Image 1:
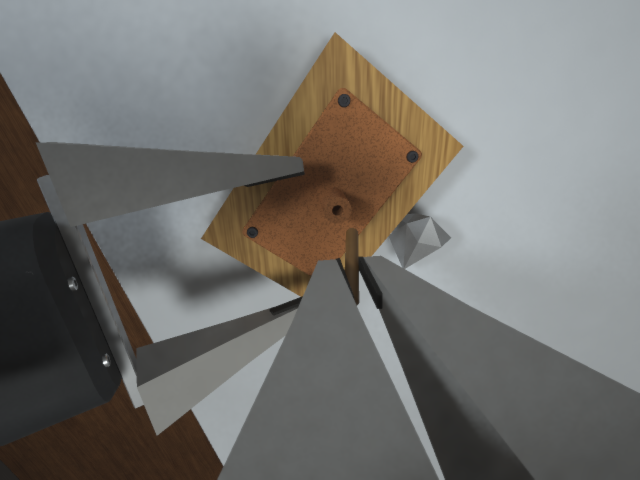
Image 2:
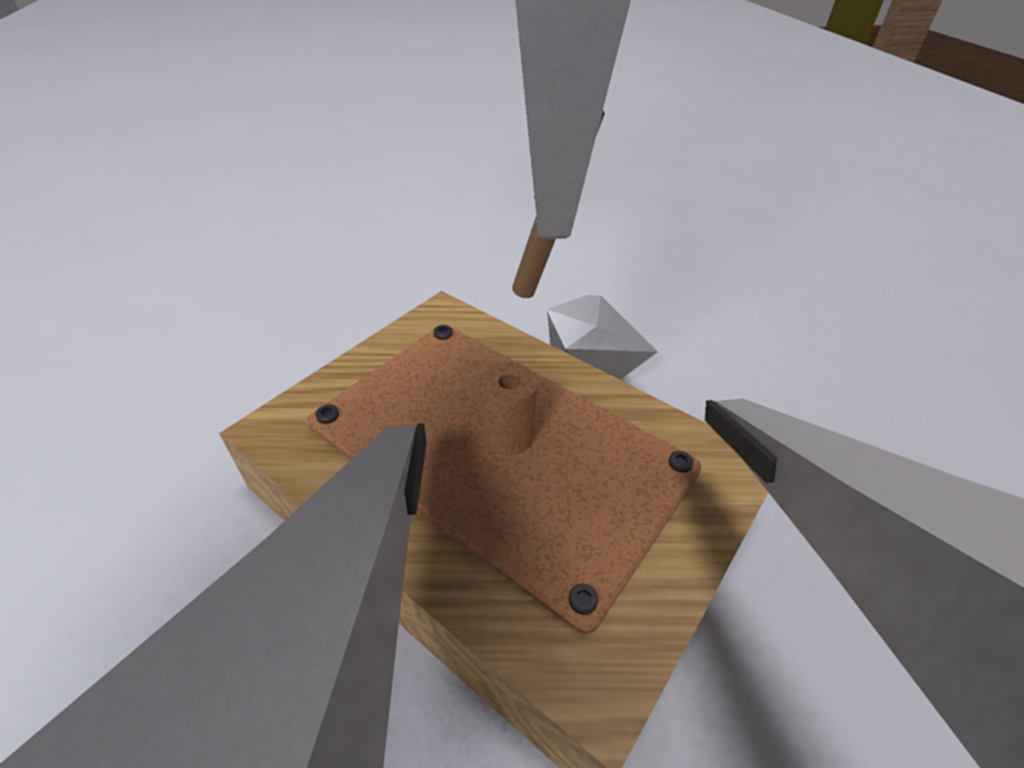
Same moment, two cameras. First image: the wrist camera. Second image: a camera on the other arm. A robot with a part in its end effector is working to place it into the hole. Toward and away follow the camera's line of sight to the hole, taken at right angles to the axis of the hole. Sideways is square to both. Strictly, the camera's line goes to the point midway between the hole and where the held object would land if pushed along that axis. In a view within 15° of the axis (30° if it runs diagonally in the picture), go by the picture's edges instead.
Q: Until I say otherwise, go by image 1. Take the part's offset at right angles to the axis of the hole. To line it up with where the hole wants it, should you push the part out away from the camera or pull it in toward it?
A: Pull in

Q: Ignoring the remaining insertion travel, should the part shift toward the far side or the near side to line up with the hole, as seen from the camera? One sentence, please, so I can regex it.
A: It should shift toward the near side.

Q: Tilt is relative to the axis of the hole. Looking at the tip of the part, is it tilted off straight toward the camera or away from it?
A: Toward

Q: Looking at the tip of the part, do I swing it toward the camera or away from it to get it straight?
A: Away

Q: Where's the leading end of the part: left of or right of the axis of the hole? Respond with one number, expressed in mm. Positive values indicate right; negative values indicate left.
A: 1.3
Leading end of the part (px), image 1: (352, 233)
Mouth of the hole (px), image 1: (337, 210)
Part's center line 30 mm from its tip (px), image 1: (351, 275)
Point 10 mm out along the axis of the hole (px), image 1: (340, 216)
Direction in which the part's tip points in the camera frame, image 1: [0.09, -0.57, 0.81]
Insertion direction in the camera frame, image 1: [-0.08, -0.37, 0.92]
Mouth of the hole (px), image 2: (509, 381)
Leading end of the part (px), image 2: (523, 289)
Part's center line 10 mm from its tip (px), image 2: (535, 257)
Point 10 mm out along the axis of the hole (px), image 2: (510, 352)
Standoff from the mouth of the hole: 27.0 mm
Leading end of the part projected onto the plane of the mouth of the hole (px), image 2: (520, 374)
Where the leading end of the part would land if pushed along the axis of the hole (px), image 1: (342, 215)

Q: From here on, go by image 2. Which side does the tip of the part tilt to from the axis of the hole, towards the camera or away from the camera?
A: Away

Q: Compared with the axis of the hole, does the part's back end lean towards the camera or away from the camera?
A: Towards

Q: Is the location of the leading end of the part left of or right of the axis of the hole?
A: Right
